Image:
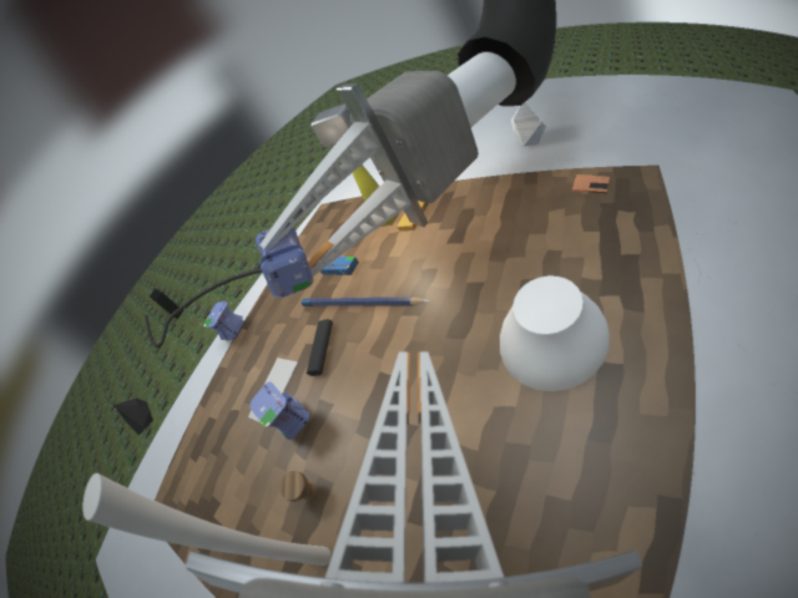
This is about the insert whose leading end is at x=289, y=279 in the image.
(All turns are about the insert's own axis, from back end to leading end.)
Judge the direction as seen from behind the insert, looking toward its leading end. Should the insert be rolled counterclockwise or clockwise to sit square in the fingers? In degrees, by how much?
clockwise, 19 deg
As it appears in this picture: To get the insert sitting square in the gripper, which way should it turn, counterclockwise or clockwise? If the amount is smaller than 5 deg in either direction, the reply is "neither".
counterclockwise
